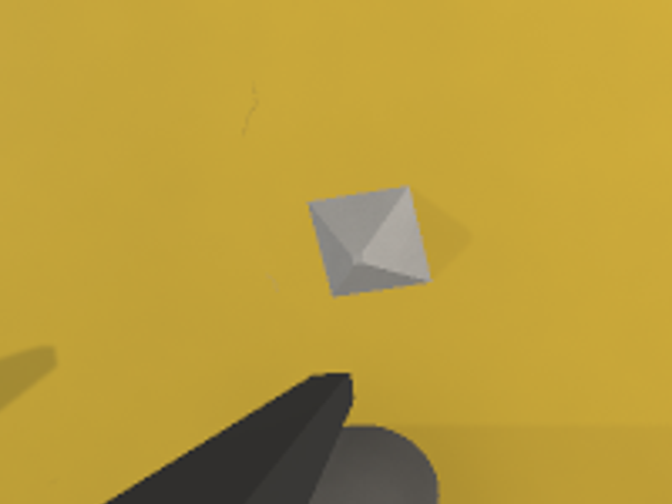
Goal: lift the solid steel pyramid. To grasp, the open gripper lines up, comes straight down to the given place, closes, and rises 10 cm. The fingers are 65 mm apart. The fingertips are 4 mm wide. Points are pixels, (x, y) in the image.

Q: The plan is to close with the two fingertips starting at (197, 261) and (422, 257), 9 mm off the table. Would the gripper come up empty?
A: Yes.
